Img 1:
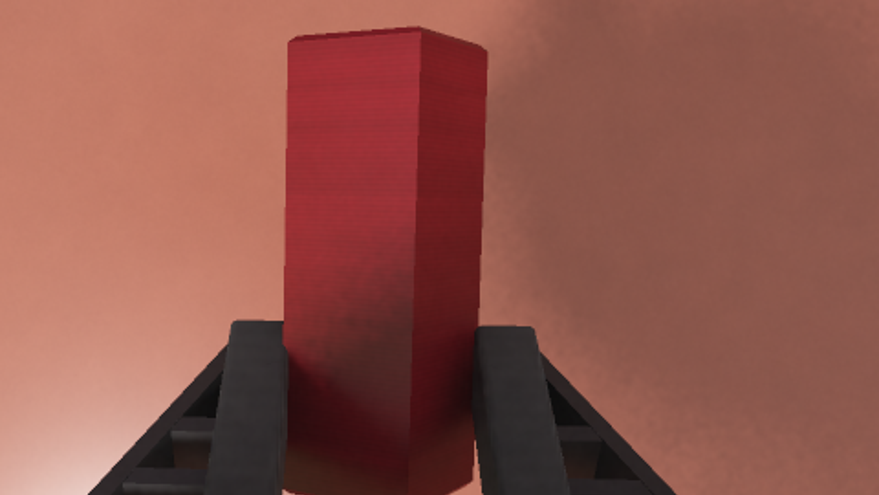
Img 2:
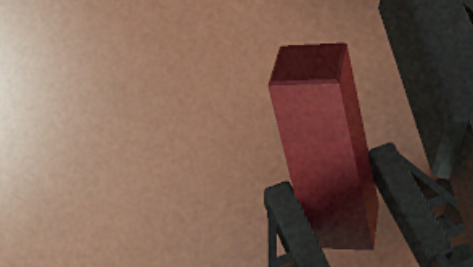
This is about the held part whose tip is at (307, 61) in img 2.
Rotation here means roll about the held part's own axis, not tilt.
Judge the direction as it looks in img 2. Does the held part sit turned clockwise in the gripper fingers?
Yes
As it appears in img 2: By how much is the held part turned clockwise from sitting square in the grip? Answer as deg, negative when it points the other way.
+32
